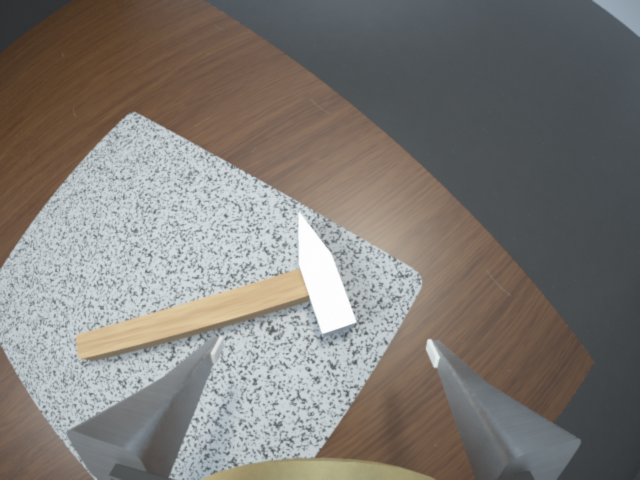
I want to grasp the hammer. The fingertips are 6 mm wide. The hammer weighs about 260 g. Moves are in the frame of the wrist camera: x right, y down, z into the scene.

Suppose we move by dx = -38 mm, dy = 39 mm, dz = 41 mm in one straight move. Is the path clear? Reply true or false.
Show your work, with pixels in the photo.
Path of the gripper's tip: [325, 345] to [261, 383]
Height above the table: 67 mm to 15 mm
Nothing is in the way.
Answer: true
